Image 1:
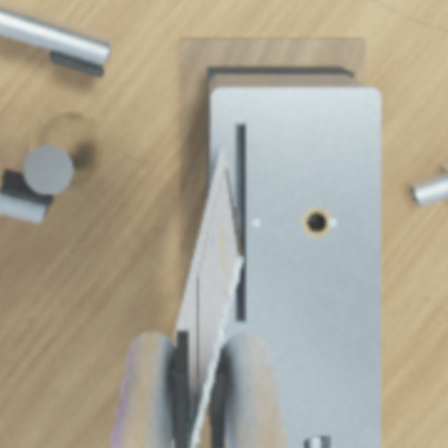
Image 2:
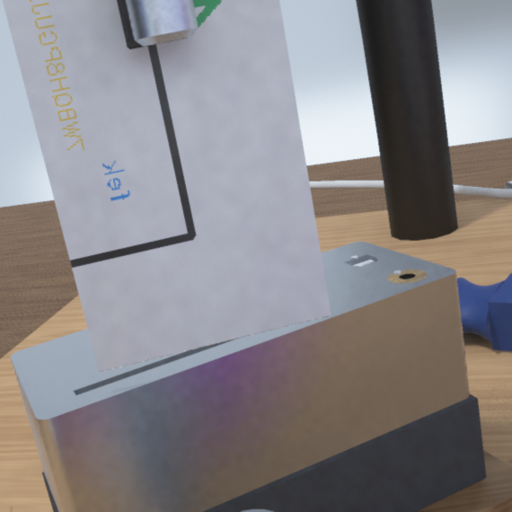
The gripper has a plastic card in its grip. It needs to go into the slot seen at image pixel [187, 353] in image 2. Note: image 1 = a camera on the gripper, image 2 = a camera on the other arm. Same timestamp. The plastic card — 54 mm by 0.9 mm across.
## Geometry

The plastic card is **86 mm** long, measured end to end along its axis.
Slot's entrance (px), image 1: (241, 222)
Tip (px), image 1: (199, 242)
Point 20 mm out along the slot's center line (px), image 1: (245, 246)
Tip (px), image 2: (216, 343)
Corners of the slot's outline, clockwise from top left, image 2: (73, 390), (286, 316), (291, 319), (76, 395)
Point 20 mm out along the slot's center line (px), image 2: (169, 276)
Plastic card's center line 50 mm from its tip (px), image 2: (170, 124)
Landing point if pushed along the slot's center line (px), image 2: (221, 364)
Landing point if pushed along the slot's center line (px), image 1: (199, 236)

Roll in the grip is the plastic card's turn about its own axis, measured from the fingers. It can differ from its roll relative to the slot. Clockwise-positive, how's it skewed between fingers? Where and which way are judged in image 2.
+14°

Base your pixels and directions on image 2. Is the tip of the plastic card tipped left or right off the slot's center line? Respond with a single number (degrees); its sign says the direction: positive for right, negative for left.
0

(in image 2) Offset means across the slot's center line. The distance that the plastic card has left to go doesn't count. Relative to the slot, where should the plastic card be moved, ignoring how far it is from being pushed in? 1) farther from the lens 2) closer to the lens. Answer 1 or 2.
1

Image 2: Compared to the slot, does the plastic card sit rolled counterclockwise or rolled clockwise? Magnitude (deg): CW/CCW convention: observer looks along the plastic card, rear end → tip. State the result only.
Clockwise, 14 degrees

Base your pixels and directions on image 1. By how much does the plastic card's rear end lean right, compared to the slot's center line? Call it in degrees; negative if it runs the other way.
0
